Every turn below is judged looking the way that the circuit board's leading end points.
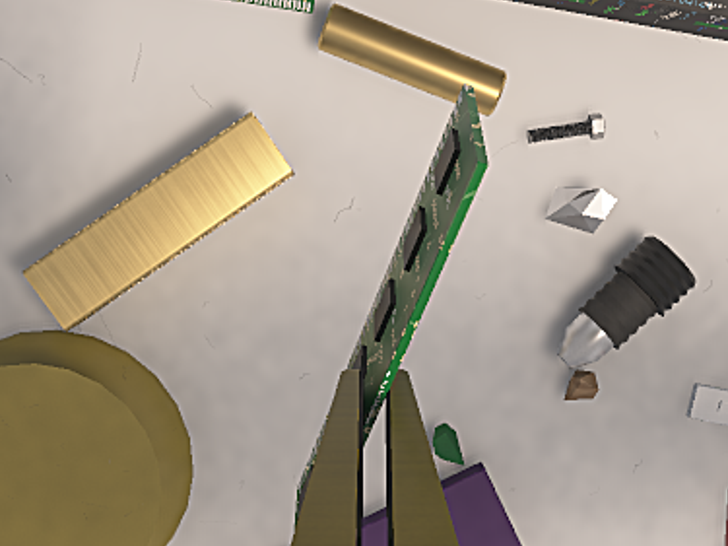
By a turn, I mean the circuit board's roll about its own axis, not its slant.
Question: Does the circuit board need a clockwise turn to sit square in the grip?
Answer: No
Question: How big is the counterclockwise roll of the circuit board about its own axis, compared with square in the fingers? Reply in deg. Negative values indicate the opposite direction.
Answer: -20
